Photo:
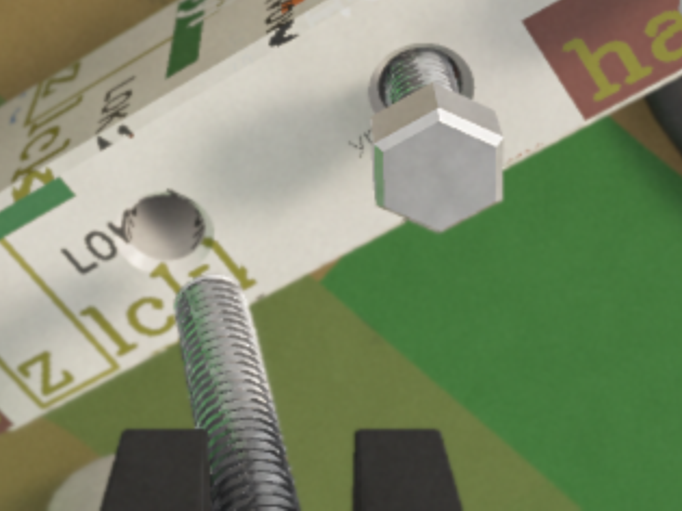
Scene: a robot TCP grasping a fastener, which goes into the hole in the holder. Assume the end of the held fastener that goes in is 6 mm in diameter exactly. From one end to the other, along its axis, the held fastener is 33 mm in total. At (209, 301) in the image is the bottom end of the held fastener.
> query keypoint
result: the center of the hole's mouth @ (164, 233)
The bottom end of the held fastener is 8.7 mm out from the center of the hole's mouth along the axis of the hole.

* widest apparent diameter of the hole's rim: 81 px
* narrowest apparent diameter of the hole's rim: 66 px
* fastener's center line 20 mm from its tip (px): (250, 490)
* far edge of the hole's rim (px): (161, 266)
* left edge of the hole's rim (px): (124, 229)
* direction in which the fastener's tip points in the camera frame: [-0.19, -0.41, 0.89]
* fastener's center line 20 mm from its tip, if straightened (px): (193, 495)
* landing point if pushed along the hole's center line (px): (214, 237)
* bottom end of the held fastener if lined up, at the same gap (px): (155, 297)

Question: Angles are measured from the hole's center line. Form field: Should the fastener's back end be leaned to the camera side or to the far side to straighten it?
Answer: The back end should be leaned 2° to the far side.

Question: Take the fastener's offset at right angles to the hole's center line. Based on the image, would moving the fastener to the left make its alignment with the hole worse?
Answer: No

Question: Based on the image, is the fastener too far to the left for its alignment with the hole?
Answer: No
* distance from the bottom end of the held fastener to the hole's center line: 4.4 mm
